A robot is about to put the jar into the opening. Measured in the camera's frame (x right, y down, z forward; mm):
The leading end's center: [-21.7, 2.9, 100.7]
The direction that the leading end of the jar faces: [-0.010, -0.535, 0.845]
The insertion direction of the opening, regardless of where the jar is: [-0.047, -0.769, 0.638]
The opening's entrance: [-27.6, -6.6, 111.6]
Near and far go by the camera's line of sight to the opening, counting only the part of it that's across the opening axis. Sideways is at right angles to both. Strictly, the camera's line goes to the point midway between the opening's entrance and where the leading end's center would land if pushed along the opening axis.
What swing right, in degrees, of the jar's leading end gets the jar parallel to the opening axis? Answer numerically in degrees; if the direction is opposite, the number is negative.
-7

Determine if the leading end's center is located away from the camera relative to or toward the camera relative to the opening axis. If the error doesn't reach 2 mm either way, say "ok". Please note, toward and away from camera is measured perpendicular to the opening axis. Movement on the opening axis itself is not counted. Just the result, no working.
toward

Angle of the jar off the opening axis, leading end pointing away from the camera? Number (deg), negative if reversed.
+17

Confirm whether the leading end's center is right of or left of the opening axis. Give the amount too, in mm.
right, 4.4 mm
